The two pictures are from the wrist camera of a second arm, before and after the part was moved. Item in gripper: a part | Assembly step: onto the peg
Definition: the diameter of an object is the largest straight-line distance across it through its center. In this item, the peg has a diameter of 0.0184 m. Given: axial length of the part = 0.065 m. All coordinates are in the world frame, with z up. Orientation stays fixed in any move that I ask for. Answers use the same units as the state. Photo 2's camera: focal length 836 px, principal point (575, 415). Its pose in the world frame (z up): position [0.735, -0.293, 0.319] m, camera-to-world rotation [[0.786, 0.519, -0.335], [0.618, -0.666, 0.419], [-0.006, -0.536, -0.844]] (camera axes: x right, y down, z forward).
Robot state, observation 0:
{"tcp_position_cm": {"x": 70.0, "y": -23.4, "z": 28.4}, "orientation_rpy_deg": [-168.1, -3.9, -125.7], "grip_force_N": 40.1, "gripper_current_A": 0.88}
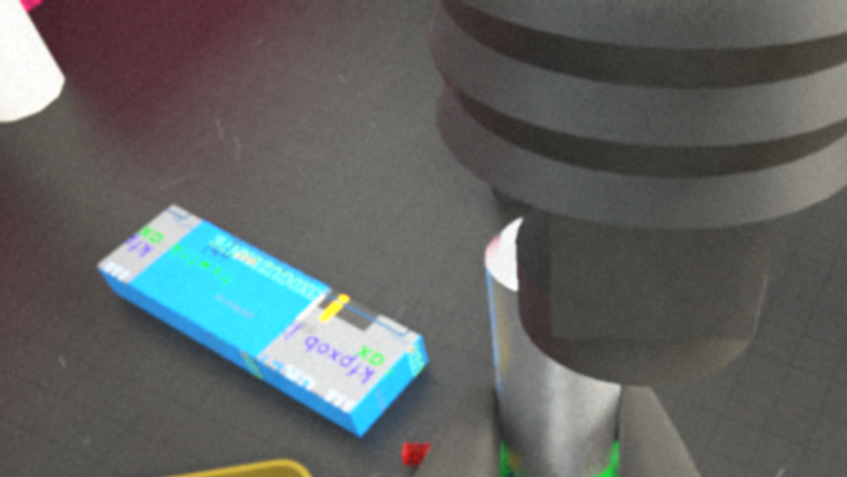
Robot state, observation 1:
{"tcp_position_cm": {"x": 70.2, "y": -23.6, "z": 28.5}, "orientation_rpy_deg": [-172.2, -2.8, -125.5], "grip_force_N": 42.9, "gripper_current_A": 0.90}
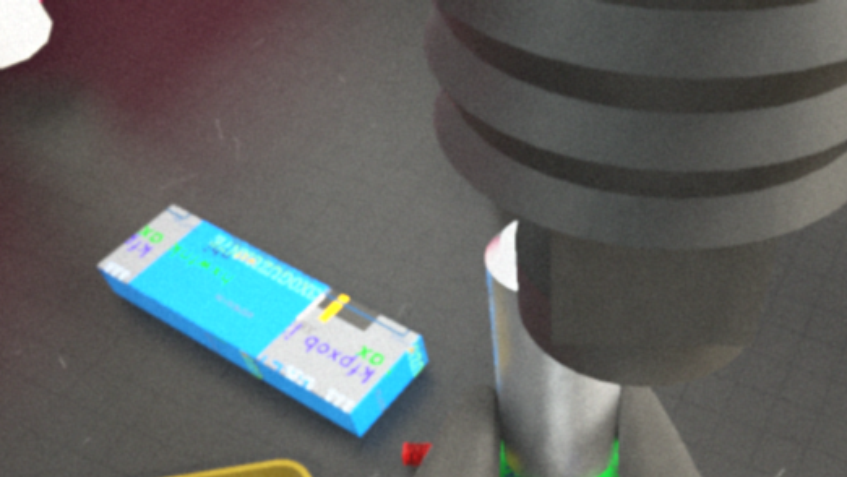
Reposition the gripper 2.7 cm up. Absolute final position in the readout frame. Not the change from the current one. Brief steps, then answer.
Now at {"x": 70.2, "y": -23.6, "z": 28.5}
Move by {"x": 0.0, "y": 0.0, "z": 2.7}
x: 70.2 + 0.0 = 70.2
y: -23.6 + 0.0 = -23.6
z: 28.5 + 2.7 = 31.2
Final answer: {"x": 70.2, "y": -23.6, "z": 31.2}
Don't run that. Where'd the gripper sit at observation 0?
{"x": 70.0, "y": -23.4, "z": 28.4}
